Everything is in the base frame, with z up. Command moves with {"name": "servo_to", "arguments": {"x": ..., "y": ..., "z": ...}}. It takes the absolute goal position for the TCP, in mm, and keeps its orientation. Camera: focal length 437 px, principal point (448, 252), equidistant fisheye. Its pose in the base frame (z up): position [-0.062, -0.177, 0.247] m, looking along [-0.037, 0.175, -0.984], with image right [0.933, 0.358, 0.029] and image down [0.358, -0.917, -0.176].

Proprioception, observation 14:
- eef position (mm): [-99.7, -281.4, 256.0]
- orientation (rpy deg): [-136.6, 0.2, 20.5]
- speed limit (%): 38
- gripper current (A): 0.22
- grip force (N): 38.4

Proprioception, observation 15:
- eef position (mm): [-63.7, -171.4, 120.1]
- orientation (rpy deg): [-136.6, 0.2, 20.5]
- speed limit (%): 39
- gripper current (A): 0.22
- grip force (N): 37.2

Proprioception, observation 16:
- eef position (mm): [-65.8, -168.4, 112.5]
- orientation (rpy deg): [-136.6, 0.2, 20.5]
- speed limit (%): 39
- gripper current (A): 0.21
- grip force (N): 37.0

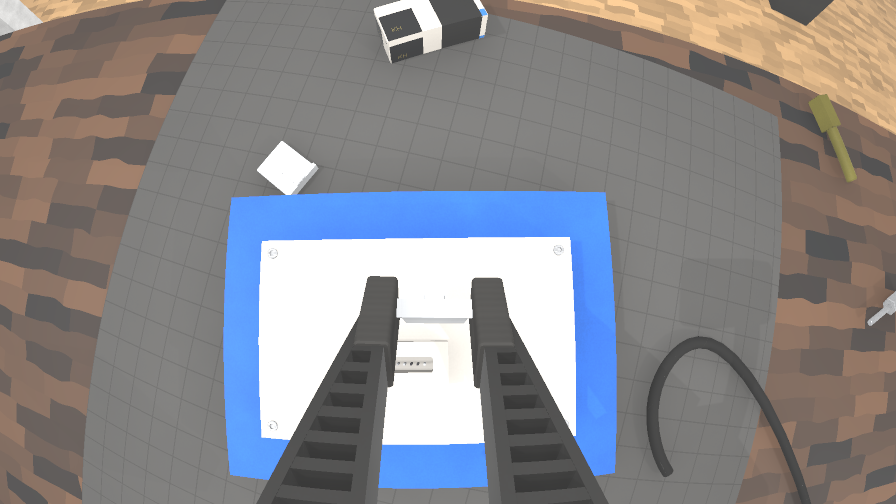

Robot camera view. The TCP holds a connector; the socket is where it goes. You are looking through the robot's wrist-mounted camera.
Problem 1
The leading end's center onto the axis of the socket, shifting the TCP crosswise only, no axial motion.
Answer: {"name": "servo_to", "arguments": {"x": -70.1, "y": -189.1, "z": 112.5}}
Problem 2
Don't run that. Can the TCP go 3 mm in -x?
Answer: {"name": "servo_to", "arguments": {"x": -68.8, "y": -168.4, "z": 112.5}}
